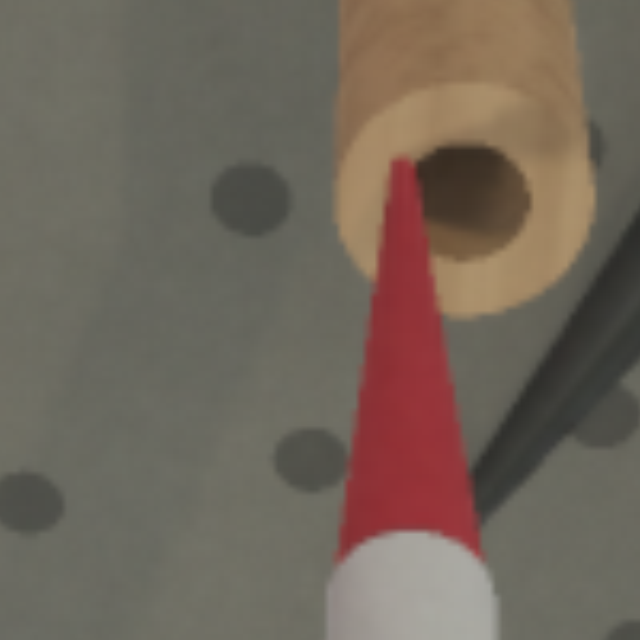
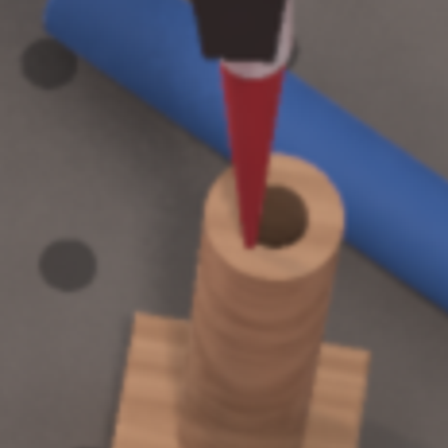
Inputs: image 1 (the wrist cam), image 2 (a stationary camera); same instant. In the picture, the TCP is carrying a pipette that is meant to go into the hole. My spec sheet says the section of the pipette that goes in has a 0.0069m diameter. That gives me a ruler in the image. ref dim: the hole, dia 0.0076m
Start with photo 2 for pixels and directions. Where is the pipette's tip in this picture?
(249, 244)
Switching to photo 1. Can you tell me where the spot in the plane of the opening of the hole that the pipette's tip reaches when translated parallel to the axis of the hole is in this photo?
(402, 165)
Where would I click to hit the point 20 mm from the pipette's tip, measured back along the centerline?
(405, 335)
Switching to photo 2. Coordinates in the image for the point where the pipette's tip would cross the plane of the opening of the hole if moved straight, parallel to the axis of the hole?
(249, 244)
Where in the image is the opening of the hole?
(274, 216)
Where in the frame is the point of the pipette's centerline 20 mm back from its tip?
(251, 158)
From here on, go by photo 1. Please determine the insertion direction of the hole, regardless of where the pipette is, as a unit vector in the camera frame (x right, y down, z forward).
[0.00, -0.66, 0.75]
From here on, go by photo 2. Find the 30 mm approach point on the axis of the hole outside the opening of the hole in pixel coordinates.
(294, 87)
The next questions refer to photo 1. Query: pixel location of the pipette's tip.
(402, 166)
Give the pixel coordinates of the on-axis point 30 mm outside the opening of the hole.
(479, 502)
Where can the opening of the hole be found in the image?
(464, 202)
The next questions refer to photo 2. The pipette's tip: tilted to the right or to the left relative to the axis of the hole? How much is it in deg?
3° right
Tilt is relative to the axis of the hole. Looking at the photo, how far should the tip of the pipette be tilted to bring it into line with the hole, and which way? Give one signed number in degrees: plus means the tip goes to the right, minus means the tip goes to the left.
-3°
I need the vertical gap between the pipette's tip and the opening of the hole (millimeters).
0.2
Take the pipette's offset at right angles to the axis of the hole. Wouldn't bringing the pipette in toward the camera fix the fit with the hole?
No
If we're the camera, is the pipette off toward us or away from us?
toward us
